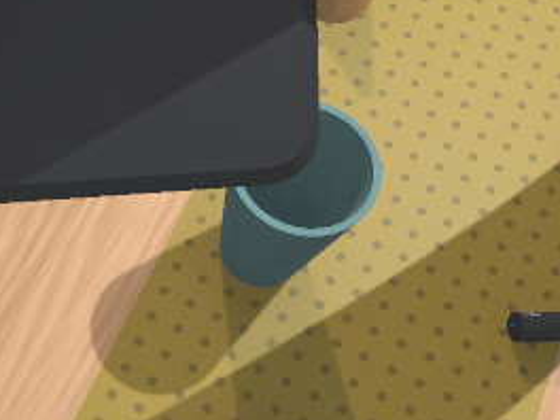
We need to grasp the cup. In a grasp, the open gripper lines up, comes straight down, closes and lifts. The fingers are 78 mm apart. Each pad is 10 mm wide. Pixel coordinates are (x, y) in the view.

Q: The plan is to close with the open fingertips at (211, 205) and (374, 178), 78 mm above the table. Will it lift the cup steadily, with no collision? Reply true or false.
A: true
